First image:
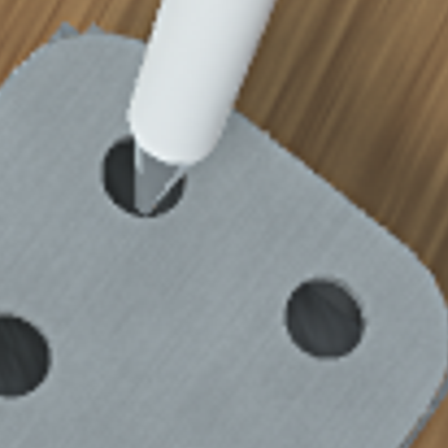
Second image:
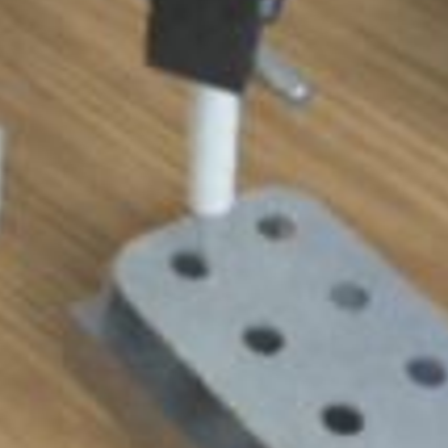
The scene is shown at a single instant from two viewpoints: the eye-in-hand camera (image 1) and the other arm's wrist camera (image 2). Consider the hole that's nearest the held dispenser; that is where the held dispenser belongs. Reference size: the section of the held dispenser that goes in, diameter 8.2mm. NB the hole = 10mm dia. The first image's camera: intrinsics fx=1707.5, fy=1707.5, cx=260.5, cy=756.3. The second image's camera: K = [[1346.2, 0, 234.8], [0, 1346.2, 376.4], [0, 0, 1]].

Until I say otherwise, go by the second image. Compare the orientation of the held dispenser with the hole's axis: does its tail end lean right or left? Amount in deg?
Left, 9 degrees
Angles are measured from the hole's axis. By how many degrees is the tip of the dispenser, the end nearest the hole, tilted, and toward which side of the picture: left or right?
9° to the right
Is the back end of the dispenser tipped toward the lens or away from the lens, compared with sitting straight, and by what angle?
Away from the lens, 5°
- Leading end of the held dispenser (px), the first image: (143, 208)
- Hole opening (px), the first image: (144, 174)
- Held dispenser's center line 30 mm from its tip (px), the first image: (195, 63)
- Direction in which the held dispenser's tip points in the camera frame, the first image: [-0.24, 0.17, 0.96]
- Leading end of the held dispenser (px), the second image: (206, 268)
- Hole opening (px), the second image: (190, 264)
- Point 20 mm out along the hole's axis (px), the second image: (204, 200)
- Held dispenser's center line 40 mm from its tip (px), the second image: (212, 120)
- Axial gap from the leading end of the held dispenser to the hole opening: 0 mm
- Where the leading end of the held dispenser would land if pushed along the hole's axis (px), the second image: (206, 269)
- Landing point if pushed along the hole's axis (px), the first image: (143, 208)
